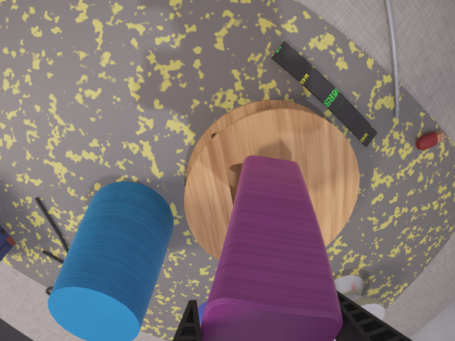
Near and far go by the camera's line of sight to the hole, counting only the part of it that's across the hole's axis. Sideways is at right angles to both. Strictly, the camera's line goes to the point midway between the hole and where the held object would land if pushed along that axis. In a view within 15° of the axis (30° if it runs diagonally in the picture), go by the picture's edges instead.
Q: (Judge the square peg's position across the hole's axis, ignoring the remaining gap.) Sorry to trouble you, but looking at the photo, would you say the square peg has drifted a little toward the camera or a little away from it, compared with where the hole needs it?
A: toward

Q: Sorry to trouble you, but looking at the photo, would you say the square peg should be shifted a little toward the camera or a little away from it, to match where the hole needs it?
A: away

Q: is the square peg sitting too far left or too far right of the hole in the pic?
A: too far right

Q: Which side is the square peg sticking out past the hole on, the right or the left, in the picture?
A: right

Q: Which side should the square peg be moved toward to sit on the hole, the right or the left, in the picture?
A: left

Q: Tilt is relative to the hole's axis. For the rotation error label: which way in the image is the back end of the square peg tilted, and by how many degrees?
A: Left, 8.5°

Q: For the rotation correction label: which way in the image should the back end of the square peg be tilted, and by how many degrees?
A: Right, 8.5°

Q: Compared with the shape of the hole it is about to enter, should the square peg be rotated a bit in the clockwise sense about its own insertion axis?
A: No

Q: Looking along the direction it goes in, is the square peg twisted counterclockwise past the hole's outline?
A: No.

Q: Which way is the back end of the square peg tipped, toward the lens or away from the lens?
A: Toward the lens

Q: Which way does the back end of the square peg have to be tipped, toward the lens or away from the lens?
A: Away from the lens

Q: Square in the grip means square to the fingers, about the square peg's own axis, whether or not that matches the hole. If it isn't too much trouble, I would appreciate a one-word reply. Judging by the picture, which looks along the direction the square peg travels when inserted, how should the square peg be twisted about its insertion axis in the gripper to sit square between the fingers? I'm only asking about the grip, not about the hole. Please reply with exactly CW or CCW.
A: CCW

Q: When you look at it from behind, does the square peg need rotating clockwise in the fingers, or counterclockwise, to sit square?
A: counterclockwise

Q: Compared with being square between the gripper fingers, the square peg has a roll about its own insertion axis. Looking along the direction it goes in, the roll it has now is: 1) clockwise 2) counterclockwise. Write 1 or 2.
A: 1
